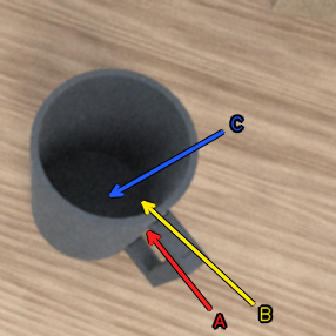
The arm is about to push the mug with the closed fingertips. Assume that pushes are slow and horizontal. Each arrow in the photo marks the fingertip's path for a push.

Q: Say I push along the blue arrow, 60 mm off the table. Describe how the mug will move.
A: It slides, and turns clockwise by about 20° (seen from above).
